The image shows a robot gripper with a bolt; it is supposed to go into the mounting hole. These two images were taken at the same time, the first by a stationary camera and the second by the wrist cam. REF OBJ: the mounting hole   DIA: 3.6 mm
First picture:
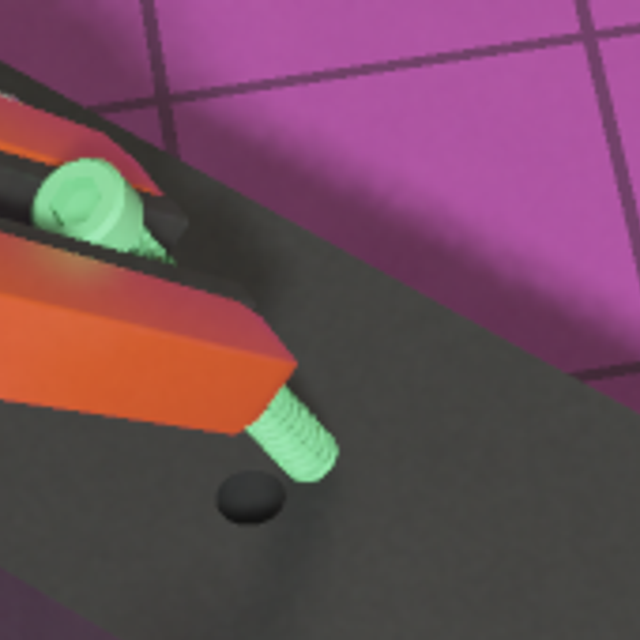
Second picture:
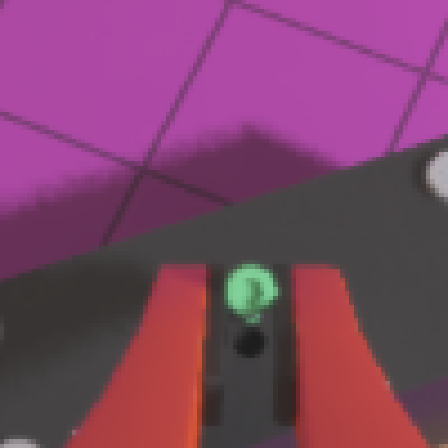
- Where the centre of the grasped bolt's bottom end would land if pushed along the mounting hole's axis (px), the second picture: (249, 309)
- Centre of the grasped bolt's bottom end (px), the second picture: (249, 307)
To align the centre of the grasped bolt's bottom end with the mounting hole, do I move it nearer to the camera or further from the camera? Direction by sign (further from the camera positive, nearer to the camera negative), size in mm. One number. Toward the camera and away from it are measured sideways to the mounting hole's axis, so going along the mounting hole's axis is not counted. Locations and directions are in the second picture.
-3.7
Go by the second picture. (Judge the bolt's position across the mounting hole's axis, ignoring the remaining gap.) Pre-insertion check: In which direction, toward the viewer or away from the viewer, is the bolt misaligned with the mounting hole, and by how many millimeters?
Away from the viewer, 3.7 mm
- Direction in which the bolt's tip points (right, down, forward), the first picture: [0.31, 0.29, 0.91]
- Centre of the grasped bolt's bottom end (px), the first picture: (311, 457)
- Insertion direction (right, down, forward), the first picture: [0.01, 0.49, 0.87]
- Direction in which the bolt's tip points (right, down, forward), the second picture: [-0.01, 0.18, 0.98]
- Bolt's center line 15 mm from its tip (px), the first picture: (184, 318)
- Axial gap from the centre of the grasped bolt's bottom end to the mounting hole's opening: 0.6 mm
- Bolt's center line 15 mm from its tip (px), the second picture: (249, 298)
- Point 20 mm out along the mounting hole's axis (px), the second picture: (251, 259)
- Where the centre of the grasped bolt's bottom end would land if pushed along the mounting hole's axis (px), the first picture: (312, 464)
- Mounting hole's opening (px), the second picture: (249, 342)
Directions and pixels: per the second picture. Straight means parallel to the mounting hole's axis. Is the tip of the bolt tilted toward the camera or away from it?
away
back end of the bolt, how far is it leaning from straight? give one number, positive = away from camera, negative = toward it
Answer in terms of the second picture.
-21°
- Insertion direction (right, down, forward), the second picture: [-0.02, 0.52, 0.86]
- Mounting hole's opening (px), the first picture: (250, 497)
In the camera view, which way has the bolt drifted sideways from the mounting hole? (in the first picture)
To the right
